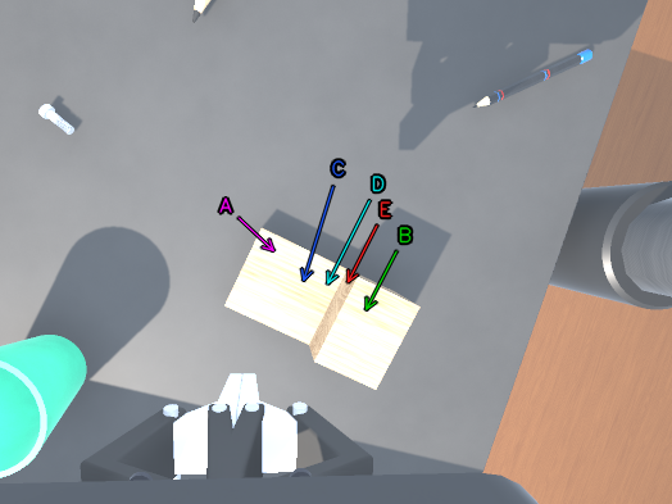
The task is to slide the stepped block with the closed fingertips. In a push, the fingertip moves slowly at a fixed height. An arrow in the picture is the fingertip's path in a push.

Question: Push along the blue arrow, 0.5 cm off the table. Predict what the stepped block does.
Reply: It slides, and turns counterclockwise by about 20° (seen from above).
